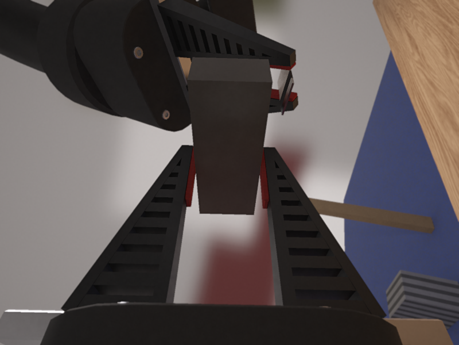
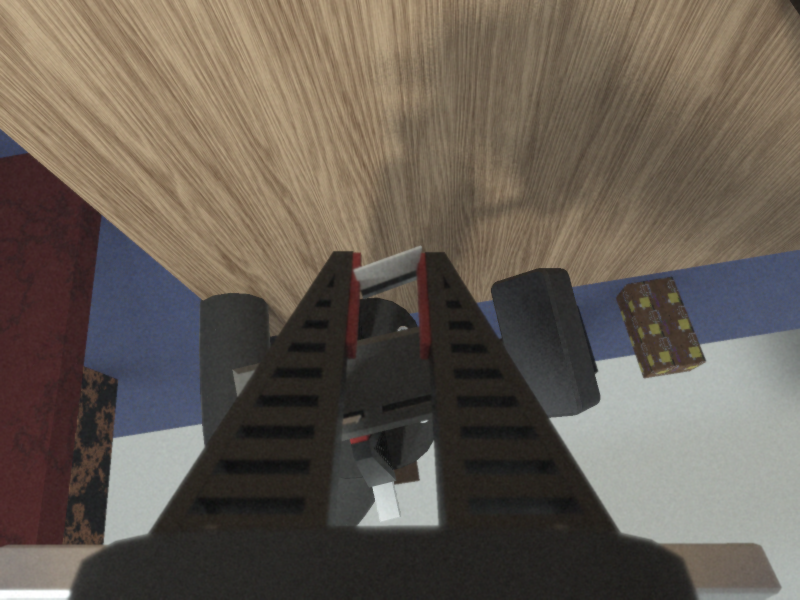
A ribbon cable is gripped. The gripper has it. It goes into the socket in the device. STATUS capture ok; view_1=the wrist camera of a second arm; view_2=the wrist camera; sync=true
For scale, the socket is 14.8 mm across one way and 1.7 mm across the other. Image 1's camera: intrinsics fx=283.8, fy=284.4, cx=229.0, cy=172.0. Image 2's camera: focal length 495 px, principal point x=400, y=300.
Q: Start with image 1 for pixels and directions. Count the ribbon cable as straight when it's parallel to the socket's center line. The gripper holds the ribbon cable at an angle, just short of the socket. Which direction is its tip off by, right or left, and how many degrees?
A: Left, 2 degrees
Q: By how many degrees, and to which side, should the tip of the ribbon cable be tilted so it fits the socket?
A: 2° to the right
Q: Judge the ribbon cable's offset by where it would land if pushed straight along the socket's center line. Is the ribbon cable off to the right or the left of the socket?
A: It's off to the right.
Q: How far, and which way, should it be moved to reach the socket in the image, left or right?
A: 28.3 mm left
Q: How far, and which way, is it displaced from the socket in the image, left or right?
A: 28.3 mm right
